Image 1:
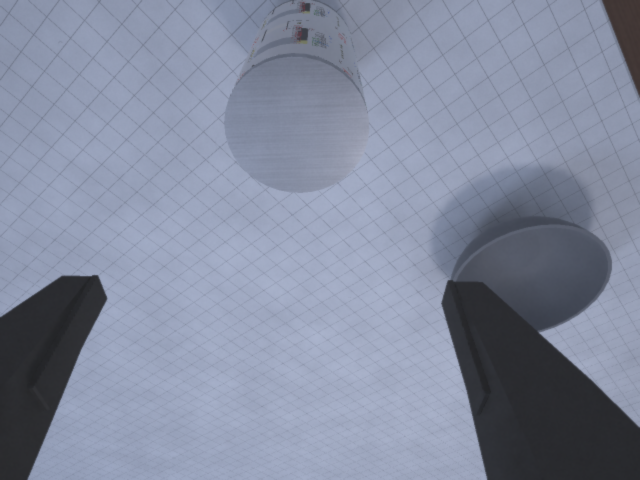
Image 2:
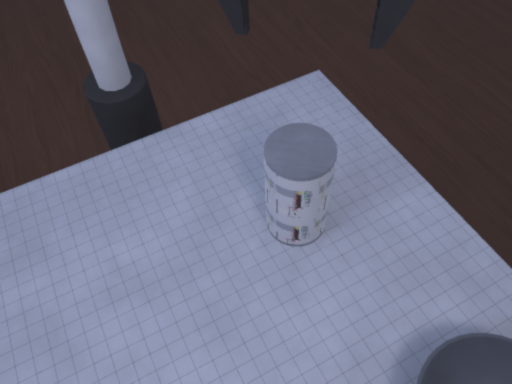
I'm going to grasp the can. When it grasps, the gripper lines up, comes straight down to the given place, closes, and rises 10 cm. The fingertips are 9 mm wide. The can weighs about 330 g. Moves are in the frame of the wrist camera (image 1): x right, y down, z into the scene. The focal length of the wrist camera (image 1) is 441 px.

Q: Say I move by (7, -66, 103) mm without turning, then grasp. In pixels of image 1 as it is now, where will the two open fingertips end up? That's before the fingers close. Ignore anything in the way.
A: (222, 128) and (399, 132)

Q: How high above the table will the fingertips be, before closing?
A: 110 mm

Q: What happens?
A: It's held firmly, and lifts cleanly.

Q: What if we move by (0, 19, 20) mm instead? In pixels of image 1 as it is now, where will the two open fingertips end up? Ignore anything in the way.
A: (136, 343) and (424, 347)

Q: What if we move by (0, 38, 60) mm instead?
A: (179, 368) and (400, 371)

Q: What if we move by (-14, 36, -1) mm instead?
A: (47, 429) and (391, 433)

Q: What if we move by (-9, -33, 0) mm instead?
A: (69, 154) and (410, 160)

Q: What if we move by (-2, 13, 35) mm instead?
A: (148, 313) and (407, 317)

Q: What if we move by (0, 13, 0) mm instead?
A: (103, 338) and (443, 343)

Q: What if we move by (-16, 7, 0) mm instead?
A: (40, 314) and (381, 319)

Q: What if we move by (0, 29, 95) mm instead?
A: (203, 326) and (387, 328)
